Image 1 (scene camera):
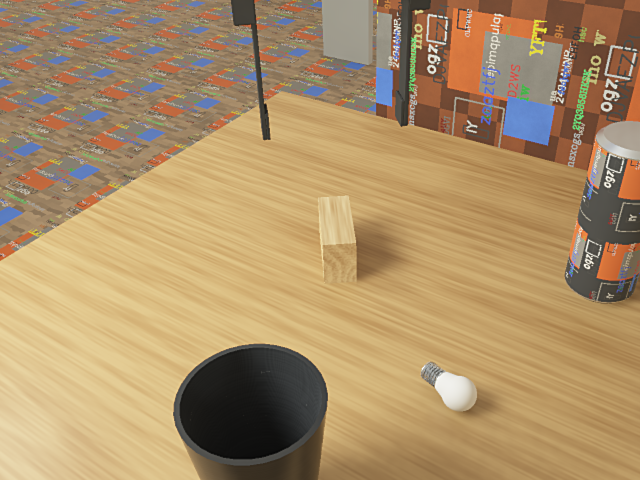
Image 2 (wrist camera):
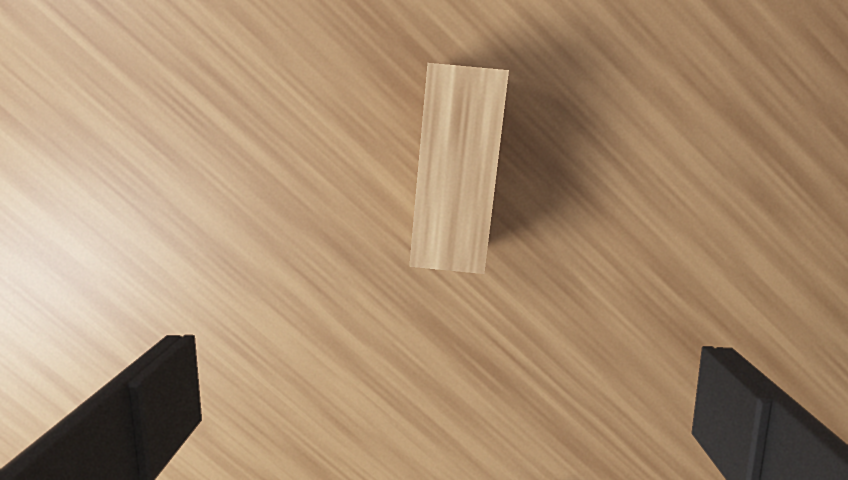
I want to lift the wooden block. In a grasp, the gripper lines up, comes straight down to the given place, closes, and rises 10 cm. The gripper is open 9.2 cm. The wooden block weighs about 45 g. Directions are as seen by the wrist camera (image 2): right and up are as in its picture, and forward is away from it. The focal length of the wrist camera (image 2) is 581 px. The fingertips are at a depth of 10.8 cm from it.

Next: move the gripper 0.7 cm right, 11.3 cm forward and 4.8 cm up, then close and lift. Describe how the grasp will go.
It's held firmly, and lifts cleanly.

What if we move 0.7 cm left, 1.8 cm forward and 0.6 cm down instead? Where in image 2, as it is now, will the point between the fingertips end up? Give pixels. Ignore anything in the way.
(406, 390)
